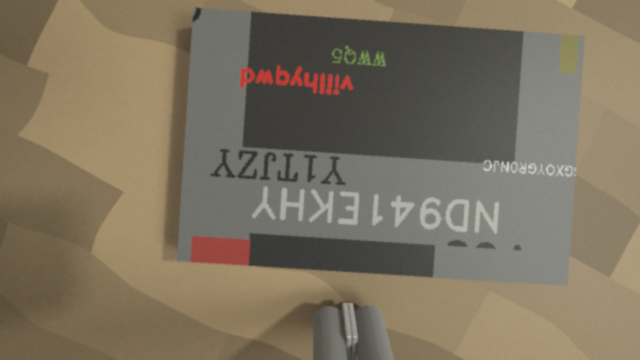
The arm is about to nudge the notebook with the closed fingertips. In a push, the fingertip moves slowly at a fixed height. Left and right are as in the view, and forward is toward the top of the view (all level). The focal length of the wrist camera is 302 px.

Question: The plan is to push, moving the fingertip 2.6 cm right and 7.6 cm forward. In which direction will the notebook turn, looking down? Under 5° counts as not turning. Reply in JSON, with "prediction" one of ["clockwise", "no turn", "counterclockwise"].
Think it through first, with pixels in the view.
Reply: The push goes from [347, 316] to [419, 107].
In the view, it goes mostly up.
The center of mass is at [378, 149].
The push's line passes right of the center of mass.
Pushing up, right of the center of mass, turns it counterclockwise.
Answer: {"prediction": "counterclockwise"}
